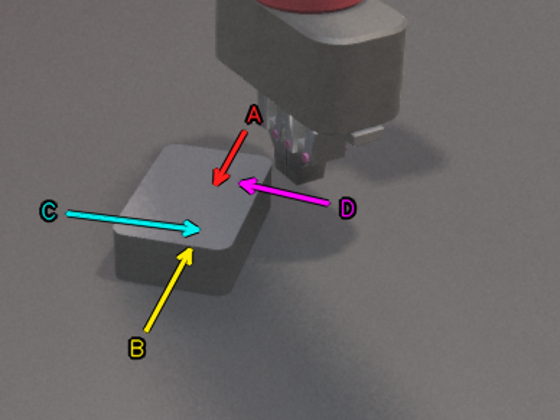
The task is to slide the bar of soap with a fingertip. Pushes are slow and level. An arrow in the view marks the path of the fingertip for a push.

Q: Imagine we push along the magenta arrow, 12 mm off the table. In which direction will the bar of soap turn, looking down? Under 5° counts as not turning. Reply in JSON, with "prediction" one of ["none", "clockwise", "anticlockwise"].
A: {"prediction": "anticlockwise"}
